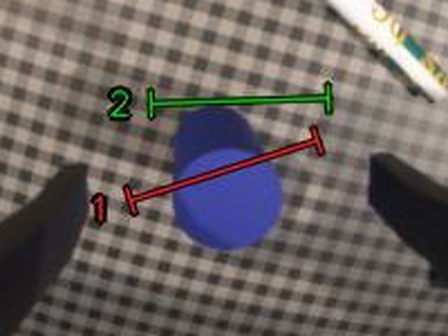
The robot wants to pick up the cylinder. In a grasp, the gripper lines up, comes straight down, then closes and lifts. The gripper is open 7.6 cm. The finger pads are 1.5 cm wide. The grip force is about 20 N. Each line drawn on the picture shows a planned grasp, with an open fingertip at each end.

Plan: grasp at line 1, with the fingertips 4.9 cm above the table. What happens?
It's held firmly, and lifts cleanly.
